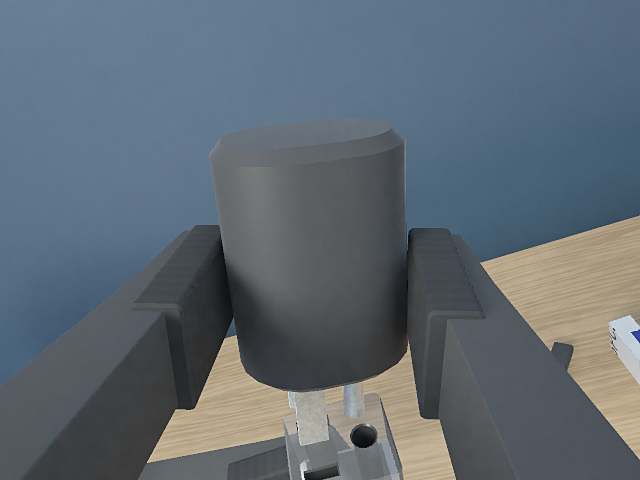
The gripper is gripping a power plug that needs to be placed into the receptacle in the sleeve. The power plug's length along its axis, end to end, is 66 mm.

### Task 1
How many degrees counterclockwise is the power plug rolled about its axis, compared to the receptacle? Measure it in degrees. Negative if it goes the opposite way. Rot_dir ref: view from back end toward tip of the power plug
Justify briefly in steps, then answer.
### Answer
Across its tip, its midline runs from (295, 425) to (363, 410)
Matched to the receptacle, that would run from (294, 423) to (364, 412)
So it's rolled about 5° counterclockwise
Answer: 5
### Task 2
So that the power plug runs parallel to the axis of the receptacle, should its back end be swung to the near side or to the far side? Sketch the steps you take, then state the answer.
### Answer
Tip at (330, 417)
50 mm back along its center line: (312, 212)
If it were straight, that would be at (282, 249)
The difference has a component of 36.0 px to the far side
At about 3.05 px/mm, that's 36.0 / 3.05 = 11.8 mm
Its back end leans asin(11.8 / 50) = 14° that way, so its tip points to the near side
Answer: Near side
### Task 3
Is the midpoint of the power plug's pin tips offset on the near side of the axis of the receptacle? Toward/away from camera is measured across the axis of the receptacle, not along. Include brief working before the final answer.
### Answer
Tip at (330, 417), receptacle at (338, 441)
Gap along the axis ≈ 3.5 mm
Pushed straight in, it lands at (332, 426)
Its miss has a component of 16.3 px to the far side
Scale that way ≈ 3.81 px/mm
Offset = 16.3 / 3.81 = 4.3 mm
Answer: No
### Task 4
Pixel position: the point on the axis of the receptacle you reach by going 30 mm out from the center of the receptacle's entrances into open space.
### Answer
(314, 355)
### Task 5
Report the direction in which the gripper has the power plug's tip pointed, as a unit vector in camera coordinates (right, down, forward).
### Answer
[0.08, 0.93, 0.36]
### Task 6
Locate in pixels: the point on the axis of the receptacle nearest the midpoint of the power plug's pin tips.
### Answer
(336, 433)
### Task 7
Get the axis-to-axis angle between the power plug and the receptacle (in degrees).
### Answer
16°
